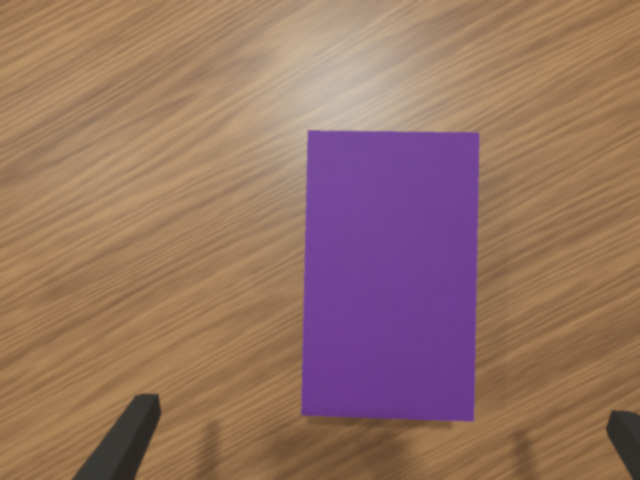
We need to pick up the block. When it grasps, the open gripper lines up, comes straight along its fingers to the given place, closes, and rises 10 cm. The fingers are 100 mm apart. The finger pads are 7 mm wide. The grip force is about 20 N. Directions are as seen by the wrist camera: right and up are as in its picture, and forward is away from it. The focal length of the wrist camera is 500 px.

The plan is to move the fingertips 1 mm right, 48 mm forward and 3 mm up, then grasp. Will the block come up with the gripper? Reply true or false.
true

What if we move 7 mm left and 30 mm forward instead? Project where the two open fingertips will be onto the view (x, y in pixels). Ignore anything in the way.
[168, 368] and [520, 380]

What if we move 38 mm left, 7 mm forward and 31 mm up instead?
[13, 266] and [430, 277]
